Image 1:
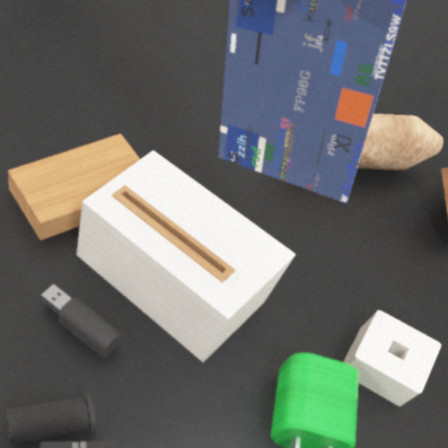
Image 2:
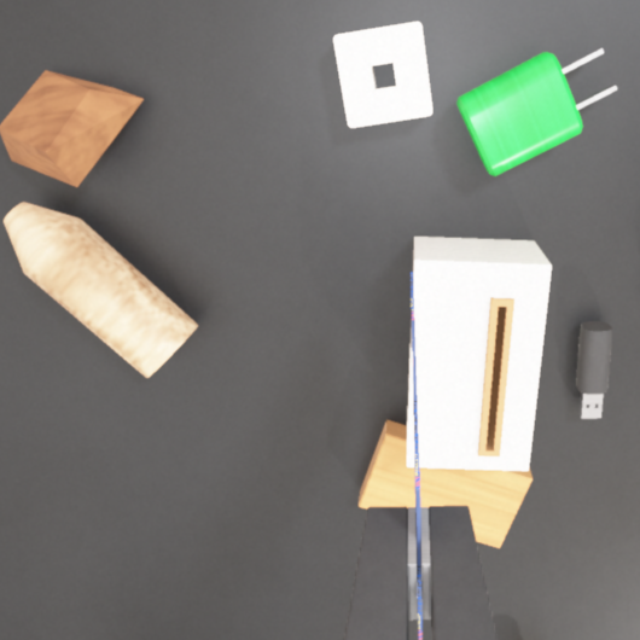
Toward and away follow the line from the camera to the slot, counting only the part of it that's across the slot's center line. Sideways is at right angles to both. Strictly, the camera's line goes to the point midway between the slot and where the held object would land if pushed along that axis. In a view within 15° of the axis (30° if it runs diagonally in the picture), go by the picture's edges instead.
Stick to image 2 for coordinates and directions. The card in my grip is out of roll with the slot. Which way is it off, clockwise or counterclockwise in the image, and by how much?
Counterclockwise, by 3.1°.

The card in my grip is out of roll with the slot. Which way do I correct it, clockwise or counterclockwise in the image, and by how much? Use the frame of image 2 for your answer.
Clockwise, by 3.1°.

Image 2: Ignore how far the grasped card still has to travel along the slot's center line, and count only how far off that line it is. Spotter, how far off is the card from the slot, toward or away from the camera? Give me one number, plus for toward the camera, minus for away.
+27.3 mm

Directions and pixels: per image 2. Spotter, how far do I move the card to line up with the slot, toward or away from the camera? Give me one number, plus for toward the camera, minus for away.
-27.3 mm

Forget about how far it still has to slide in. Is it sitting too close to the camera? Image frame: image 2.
Yes

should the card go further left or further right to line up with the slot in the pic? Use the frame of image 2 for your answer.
further right

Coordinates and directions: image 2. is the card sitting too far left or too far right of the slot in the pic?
too far left

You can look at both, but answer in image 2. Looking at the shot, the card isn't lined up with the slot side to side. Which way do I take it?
Right

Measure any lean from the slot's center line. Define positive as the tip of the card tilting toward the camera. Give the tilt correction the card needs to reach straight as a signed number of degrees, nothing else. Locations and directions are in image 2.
-14.8

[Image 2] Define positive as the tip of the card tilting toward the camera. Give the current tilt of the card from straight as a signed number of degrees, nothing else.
14.8

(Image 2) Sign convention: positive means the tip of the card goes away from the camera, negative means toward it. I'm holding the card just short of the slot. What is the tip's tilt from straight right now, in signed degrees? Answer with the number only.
-14.8
